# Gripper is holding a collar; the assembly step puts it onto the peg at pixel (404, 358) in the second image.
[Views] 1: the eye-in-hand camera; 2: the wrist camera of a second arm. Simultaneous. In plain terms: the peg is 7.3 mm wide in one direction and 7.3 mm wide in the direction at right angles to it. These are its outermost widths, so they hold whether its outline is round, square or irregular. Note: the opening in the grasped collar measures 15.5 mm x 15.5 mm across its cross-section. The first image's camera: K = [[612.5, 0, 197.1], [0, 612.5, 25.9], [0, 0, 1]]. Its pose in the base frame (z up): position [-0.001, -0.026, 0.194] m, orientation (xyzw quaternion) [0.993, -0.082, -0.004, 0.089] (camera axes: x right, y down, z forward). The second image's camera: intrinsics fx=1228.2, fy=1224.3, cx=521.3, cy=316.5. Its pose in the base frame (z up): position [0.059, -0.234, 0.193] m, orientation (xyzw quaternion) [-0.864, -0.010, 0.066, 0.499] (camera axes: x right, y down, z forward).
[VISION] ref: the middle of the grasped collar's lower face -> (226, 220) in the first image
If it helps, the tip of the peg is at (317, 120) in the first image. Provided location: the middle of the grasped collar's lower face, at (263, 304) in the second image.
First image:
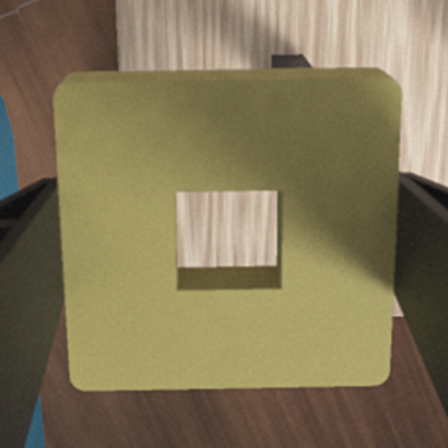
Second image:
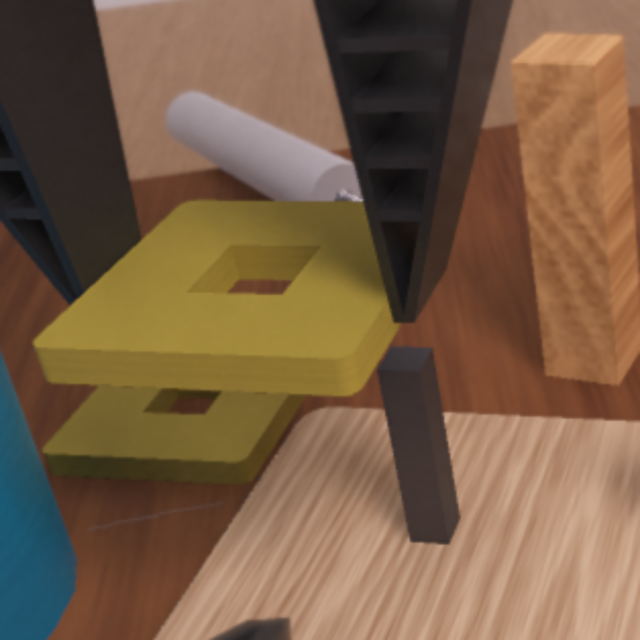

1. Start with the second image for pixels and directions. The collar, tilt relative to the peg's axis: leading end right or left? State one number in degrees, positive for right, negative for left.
0

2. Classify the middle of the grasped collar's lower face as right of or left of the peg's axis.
left

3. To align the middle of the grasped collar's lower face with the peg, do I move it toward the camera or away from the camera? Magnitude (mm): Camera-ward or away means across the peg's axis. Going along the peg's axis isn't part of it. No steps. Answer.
away, 1.8 mm

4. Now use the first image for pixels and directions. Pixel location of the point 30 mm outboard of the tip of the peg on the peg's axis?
(363, 196)

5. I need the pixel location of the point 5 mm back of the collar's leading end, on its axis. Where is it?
(228, 237)

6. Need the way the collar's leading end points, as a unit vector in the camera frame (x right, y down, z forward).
[-0.01, -0.18, 0.98]

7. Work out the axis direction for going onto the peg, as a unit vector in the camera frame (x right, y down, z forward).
[-0.01, -0.18, 0.98]

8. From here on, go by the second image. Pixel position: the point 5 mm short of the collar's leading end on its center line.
(256, 275)

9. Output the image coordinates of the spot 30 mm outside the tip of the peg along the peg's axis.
(375, 192)

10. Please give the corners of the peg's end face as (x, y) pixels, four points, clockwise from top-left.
(391, 346), (432, 347), (419, 371), (376, 369)

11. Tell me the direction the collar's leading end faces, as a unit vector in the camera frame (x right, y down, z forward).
[0.10, 0.86, 0.49]

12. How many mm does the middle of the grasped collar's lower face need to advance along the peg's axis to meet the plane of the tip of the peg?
15.9 mm

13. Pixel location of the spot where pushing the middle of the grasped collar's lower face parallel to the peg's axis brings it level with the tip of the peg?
(284, 389)

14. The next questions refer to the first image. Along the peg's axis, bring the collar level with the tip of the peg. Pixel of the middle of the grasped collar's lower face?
(222, 177)

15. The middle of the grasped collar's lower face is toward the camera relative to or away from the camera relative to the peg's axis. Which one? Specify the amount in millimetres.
away, 5.0 mm
